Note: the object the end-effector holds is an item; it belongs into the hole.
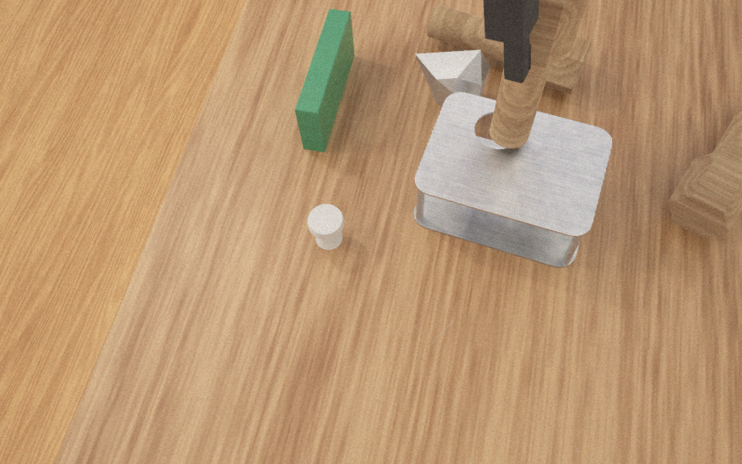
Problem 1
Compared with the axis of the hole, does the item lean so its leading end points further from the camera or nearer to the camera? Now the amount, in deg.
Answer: nearer, 5°
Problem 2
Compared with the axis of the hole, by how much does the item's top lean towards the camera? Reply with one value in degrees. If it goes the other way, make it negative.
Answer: -5
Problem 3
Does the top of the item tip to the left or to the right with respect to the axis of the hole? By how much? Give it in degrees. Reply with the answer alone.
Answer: right, 1°
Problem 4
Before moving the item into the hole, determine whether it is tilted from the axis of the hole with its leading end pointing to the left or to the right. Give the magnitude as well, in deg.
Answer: left, 1°
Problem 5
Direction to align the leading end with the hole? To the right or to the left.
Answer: left
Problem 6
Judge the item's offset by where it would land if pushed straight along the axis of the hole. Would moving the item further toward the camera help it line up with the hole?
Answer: No
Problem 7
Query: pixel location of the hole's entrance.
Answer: (497, 130)
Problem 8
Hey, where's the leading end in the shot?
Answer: (509, 133)
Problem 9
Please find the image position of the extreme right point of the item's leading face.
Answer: (528, 137)
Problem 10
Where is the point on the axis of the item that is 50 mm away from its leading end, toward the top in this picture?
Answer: (524, 74)
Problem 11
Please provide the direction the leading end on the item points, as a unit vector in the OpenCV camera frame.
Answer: [-0.01, 0.52, 0.85]
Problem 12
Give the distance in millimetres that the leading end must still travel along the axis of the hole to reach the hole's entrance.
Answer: 5 mm
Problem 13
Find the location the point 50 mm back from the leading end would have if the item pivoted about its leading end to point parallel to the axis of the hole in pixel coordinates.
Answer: (521, 79)
